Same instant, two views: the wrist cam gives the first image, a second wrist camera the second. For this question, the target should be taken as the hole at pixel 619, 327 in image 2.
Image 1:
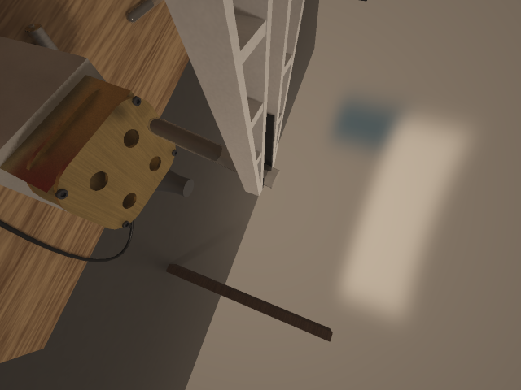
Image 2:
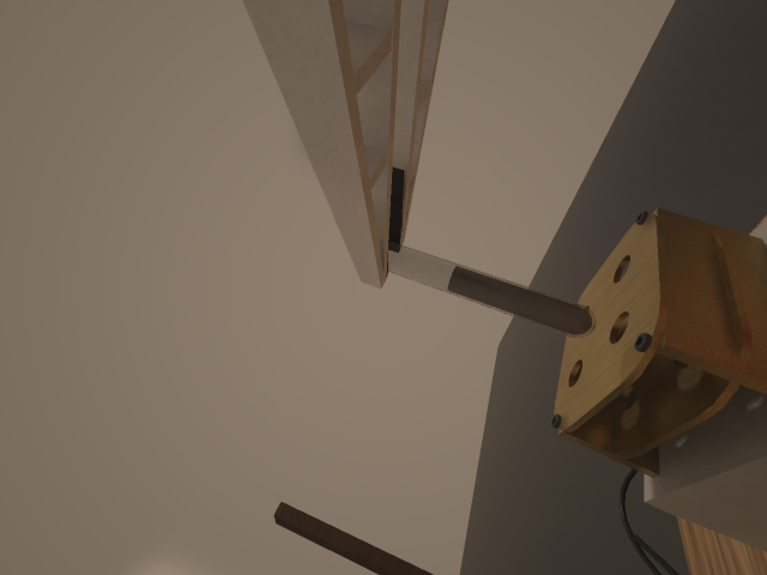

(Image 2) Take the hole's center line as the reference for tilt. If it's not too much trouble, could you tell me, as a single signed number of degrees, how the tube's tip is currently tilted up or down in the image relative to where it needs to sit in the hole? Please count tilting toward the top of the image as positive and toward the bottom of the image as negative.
+2°
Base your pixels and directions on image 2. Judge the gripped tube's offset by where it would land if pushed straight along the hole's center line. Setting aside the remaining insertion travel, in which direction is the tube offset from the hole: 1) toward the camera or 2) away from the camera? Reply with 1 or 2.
1
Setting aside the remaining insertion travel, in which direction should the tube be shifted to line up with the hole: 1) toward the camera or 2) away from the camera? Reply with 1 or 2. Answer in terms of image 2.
2
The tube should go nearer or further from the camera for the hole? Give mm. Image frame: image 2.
Further, 9.9 mm.
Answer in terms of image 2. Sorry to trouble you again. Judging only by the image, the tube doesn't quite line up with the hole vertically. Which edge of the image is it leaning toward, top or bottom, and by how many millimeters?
Bottom, 2.1 mm
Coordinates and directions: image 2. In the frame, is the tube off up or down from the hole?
down
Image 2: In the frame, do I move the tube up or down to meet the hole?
up
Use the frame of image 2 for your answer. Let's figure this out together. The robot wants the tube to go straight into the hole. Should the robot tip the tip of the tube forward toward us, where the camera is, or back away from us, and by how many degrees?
Back away from us, 4 degrees.
